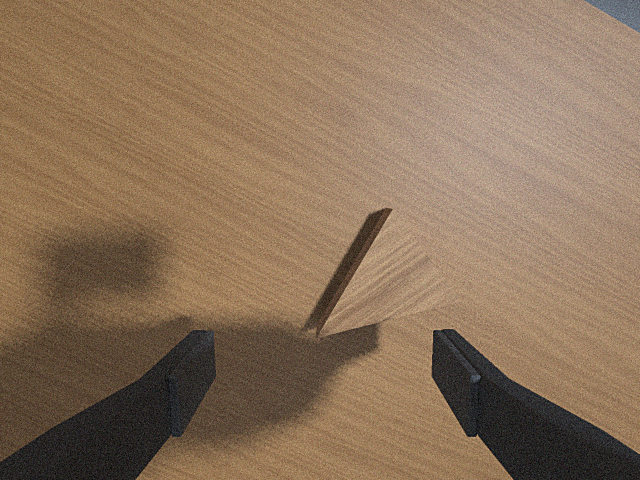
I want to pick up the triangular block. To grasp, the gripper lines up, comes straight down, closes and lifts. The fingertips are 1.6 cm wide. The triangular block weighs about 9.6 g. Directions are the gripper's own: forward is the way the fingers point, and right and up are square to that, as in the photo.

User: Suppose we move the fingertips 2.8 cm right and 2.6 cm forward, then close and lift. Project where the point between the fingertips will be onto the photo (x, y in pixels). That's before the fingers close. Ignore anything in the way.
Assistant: (392, 323)

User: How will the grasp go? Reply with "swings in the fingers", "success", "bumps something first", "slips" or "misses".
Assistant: success

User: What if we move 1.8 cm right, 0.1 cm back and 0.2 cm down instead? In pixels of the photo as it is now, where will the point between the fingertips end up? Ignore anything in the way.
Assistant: (378, 361)

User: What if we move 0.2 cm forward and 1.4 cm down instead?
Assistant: (323, 390)

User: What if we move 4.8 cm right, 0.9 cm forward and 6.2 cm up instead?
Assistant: (467, 161)

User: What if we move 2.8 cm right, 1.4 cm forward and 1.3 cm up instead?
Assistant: (400, 302)

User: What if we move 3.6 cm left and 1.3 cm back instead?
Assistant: (199, 374)
